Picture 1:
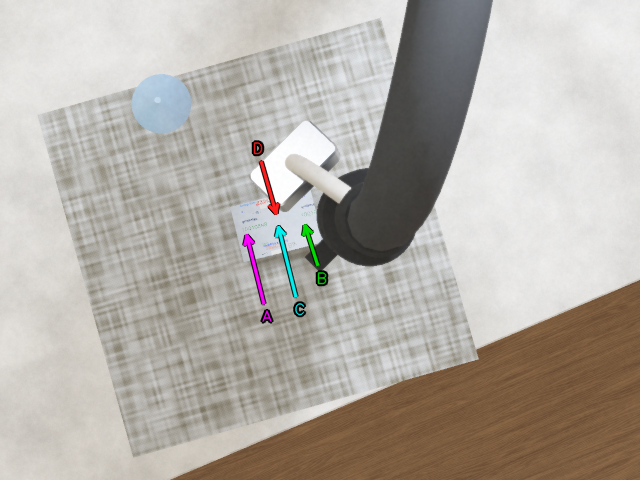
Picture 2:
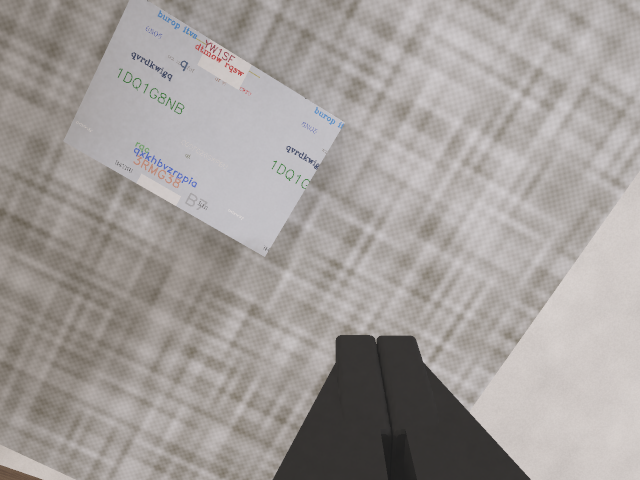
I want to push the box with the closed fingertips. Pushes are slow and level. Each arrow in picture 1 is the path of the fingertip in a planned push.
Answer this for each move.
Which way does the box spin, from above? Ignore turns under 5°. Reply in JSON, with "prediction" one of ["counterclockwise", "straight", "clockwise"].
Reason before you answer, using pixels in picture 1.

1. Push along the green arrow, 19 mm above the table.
Center of mass: (277, 225)
Path: (317, 264) to (305, 226)
Looking along the push, its line passes 26 mm right of the center of mass.
Pushing on the right turns it counterclockwise.
Answer: {"prediction": "counterclockwise"}
